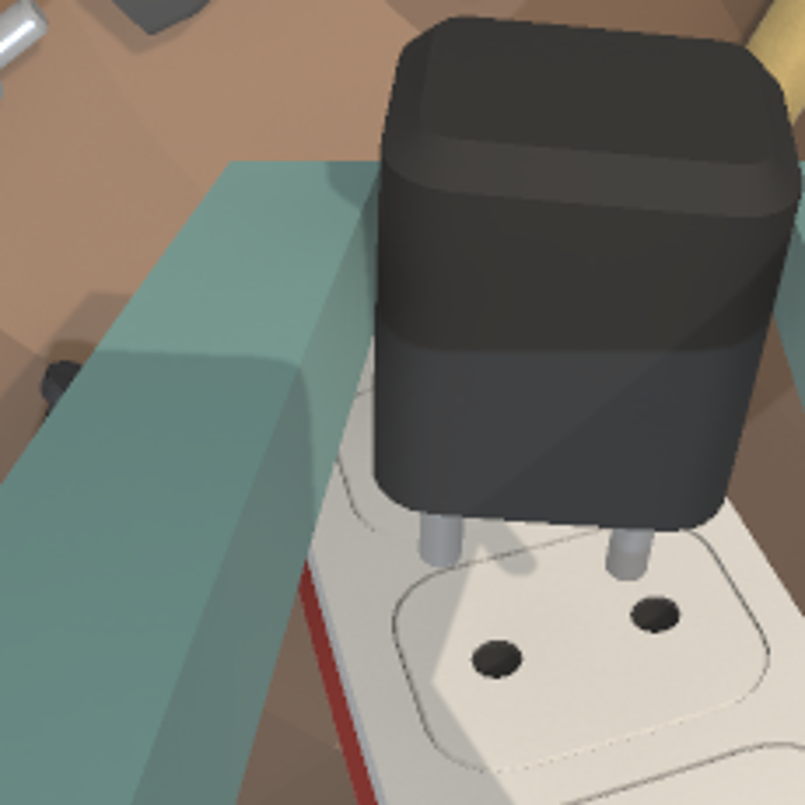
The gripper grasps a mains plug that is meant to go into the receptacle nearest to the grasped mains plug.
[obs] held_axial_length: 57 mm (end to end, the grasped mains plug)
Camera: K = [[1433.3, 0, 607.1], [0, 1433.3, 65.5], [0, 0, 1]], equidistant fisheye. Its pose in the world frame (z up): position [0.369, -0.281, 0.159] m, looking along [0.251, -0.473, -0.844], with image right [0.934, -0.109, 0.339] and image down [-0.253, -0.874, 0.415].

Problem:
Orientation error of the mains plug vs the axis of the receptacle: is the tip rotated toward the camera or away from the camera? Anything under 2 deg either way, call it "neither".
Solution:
away
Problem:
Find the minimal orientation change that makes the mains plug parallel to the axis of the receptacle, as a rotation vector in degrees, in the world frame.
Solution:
[-7, 1, 7]
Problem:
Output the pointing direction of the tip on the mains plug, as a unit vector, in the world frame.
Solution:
[-0.20, -0.97, -0.12]
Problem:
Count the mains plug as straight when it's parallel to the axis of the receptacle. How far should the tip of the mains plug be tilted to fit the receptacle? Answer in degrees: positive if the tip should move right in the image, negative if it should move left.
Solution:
+8°
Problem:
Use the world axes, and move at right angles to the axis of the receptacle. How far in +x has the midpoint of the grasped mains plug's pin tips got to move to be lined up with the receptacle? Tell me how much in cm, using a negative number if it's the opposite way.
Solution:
0.5
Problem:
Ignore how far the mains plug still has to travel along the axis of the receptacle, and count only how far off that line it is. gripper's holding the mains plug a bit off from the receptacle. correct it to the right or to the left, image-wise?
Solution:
to the right
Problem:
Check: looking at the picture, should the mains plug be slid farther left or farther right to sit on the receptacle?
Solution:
Farther right
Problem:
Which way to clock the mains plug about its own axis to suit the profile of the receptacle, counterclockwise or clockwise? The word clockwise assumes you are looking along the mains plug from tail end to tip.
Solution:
counterclockwise
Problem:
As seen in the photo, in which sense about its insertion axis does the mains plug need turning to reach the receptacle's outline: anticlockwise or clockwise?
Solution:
anticlockwise
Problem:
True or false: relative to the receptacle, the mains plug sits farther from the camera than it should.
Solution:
False
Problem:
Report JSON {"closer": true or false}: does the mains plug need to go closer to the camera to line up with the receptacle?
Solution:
{"closer": false}
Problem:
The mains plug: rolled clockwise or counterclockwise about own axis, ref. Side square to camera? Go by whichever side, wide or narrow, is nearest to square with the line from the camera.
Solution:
counterclockwise
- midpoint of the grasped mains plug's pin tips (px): x=532, y=562
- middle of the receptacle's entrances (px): x=577, y=637
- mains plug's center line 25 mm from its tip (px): x=556, y=389
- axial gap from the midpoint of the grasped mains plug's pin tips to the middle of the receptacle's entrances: 1.9 cm
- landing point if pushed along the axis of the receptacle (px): x=544, y=675
